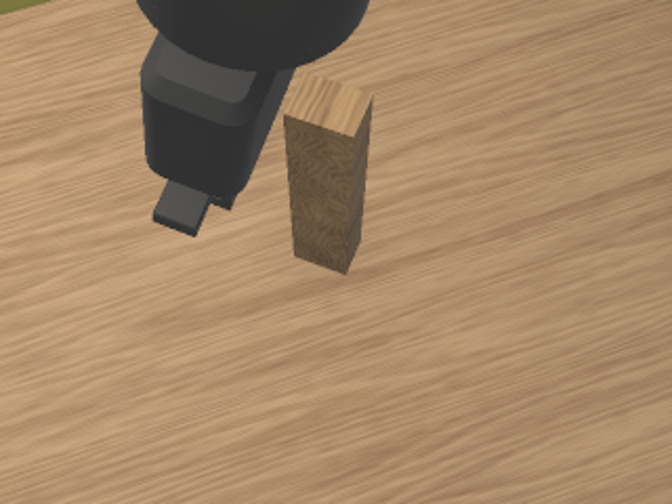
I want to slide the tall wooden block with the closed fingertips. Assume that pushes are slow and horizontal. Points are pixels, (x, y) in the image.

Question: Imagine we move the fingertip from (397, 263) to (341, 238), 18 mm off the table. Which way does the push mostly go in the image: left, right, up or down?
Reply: left

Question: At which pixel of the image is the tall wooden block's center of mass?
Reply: (327, 187)

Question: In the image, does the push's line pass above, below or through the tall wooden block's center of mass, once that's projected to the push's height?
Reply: Through it

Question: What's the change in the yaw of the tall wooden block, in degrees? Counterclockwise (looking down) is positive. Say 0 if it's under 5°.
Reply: 0
